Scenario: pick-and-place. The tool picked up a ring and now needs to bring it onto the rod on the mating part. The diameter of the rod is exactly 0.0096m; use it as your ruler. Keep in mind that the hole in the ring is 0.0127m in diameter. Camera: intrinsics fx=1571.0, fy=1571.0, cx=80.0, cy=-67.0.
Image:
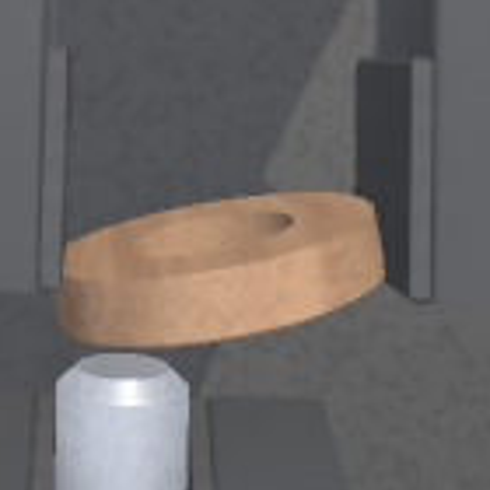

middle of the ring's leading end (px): (221, 297)
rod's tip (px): (123, 366)
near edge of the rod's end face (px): (121, 379)
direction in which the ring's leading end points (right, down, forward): [0.18, 0.98, 0.00]
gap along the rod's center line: 4.4 mm
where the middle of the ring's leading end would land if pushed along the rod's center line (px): (220, 357)

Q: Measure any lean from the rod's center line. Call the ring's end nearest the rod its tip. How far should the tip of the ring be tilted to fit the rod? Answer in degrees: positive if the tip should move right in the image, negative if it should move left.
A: -12°

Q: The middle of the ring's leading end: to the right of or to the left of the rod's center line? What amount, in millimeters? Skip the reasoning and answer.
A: right, 7.0 mm

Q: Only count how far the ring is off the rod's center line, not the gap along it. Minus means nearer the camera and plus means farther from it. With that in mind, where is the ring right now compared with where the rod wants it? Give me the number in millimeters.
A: +3.5 mm

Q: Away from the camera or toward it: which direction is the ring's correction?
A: Toward the camera.
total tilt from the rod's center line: 12 degrees
